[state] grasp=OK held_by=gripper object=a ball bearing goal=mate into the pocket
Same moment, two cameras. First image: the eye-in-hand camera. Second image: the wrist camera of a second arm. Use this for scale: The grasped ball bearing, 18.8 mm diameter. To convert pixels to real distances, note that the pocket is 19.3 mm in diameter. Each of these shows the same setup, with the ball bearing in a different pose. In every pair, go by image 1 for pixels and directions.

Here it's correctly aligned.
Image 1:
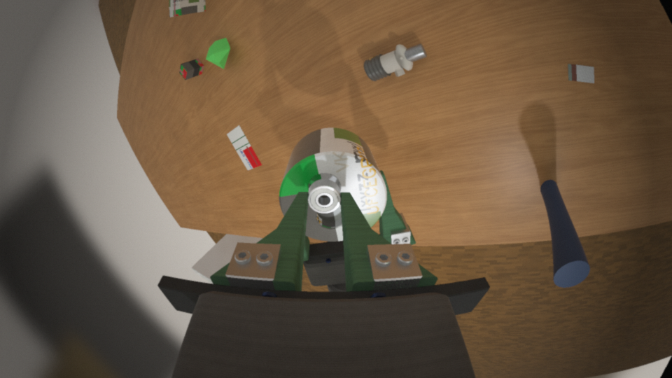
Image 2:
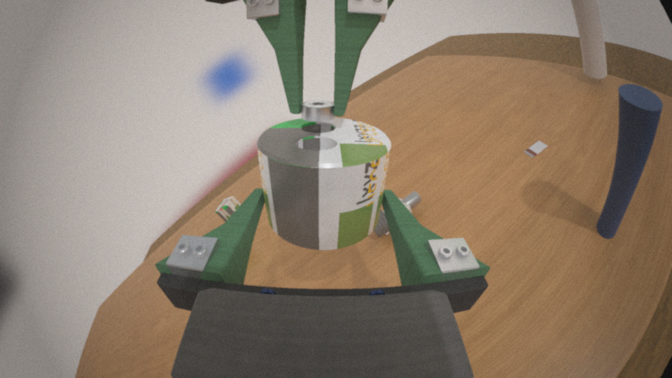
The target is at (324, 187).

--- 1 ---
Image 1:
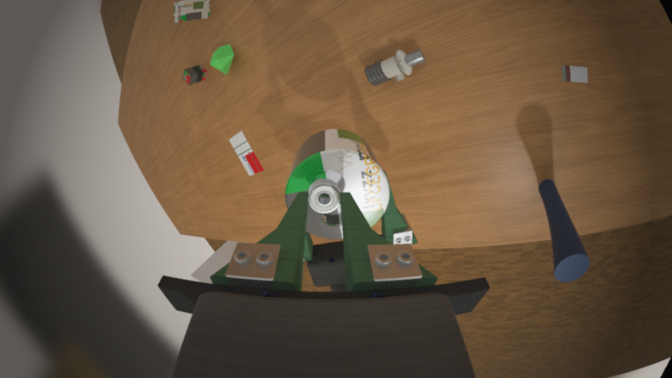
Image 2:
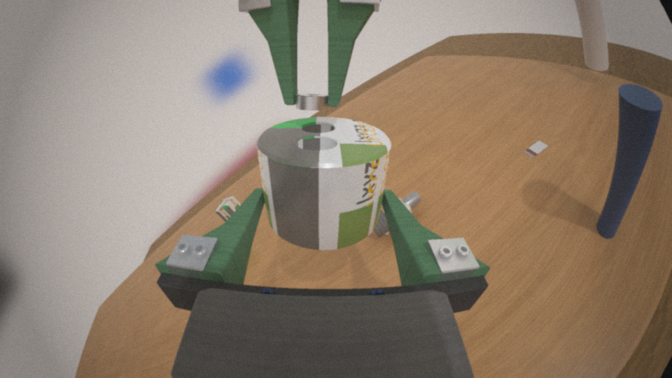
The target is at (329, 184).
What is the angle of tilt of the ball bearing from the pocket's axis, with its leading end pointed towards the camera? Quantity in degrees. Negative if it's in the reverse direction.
-6
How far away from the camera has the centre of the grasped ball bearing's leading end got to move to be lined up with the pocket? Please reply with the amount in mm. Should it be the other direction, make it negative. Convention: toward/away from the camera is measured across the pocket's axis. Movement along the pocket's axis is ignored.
0
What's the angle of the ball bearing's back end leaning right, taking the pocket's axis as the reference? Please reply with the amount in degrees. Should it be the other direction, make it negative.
+1
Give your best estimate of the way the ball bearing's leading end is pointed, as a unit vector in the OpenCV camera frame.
[-0.02, -0.39, 0.92]
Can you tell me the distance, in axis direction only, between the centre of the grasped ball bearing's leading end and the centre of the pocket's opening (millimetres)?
11

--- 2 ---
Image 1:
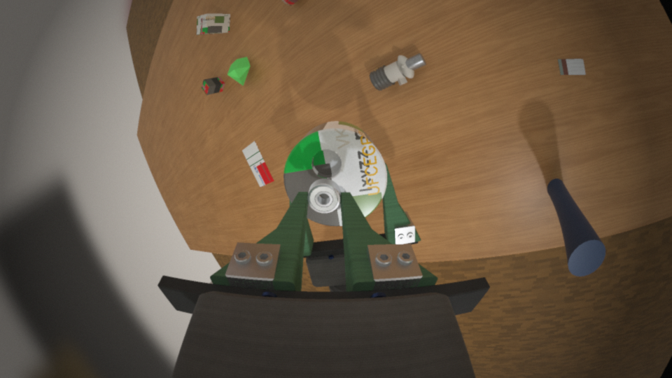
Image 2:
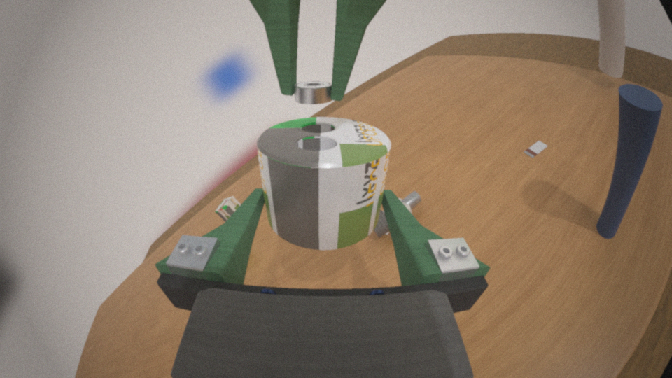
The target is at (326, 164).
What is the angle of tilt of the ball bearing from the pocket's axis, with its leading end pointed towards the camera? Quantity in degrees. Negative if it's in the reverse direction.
+3
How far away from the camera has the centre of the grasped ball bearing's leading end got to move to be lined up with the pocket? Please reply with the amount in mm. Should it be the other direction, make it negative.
-12
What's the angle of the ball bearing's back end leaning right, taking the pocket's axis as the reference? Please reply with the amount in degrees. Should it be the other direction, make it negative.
0
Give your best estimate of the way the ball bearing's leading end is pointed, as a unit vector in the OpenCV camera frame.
[0.07, -0.42, 0.90]
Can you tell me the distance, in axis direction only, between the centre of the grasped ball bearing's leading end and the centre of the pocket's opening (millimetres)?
19
